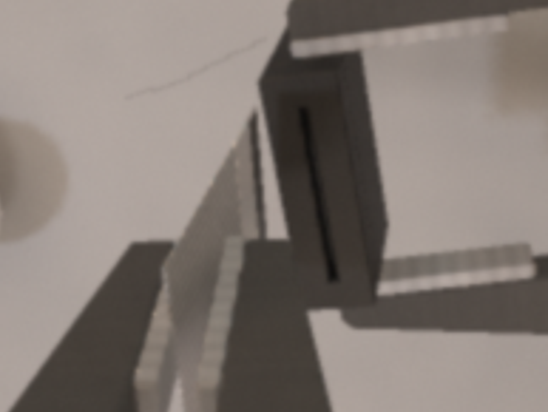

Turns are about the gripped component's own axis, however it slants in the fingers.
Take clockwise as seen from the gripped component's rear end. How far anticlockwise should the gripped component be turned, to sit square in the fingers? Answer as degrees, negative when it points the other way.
-1
